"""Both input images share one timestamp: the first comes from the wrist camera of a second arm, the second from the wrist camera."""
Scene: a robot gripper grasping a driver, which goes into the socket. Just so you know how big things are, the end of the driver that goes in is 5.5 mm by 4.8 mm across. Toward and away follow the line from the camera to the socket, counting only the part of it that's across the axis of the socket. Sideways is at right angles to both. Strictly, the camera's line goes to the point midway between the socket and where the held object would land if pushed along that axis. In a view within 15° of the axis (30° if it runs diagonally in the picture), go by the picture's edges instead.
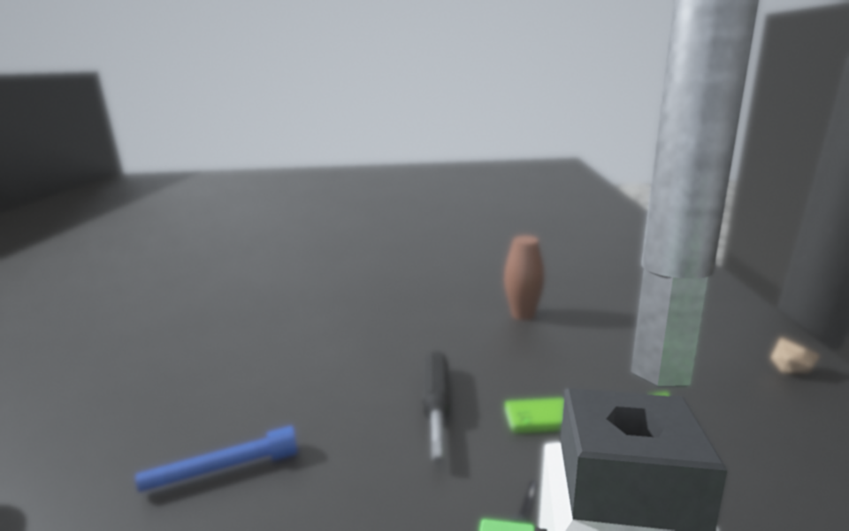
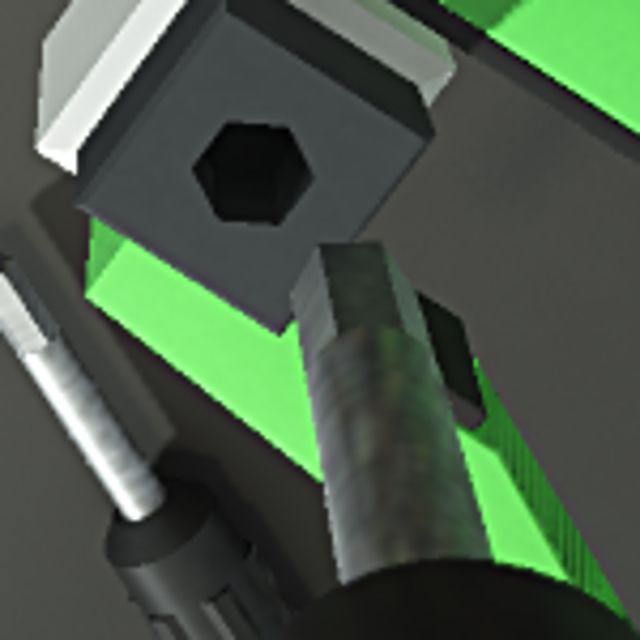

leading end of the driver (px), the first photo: (661, 374)
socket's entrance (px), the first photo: (636, 421)
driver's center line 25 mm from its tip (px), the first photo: (704, 76)
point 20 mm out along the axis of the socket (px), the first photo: (661, 230)
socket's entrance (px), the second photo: (253, 173)
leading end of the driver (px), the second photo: (351, 288)
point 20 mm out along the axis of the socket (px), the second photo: (281, 352)
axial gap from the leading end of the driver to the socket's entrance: 8 mm
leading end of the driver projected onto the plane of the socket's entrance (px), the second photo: (336, 222)
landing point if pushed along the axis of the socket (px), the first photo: (650, 450)

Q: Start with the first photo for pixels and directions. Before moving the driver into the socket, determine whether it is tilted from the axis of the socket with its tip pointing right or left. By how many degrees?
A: 0°

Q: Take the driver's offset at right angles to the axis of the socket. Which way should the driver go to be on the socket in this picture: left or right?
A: left

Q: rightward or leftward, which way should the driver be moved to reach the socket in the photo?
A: leftward

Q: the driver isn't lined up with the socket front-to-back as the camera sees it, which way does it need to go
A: back, away from the camera

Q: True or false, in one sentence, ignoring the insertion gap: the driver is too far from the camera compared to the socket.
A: False, it is not too far from the camera.

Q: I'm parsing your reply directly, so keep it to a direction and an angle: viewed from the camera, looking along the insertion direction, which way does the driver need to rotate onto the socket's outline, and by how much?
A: clockwise 8°

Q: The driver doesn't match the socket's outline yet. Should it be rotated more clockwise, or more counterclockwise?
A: It should be rotated more clockwise.
